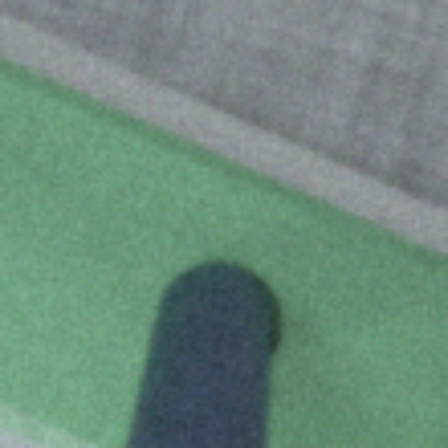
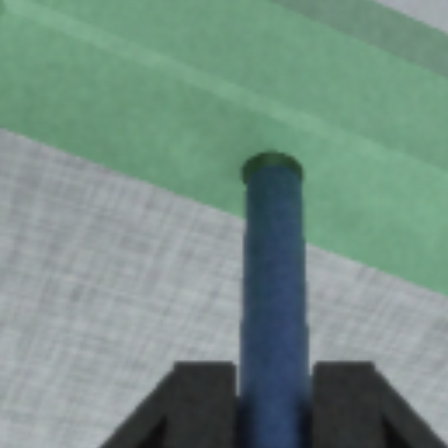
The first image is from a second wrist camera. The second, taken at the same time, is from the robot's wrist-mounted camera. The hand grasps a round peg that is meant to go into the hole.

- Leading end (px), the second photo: x=274, y=191
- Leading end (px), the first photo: x=213, y=320
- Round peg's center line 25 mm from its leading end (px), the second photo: x=274, y=279
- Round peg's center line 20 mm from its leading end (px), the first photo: x=205, y=386
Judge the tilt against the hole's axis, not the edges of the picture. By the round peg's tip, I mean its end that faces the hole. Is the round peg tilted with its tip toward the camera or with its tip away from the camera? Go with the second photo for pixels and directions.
It's tilted 20° with its tip away from the camera.
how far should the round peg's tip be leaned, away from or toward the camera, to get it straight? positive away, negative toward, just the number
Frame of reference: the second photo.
-20°
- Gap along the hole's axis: 3 mm
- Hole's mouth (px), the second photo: x=272, y=174
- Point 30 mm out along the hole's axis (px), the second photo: x=266, y=348
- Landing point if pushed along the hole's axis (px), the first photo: x=214, y=328
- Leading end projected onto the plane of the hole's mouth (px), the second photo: x=274, y=173
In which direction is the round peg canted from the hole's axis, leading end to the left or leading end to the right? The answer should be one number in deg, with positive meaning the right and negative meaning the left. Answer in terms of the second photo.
-1
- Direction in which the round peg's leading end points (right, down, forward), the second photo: [0.00, -0.52, 0.86]
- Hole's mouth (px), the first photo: x=218, y=324
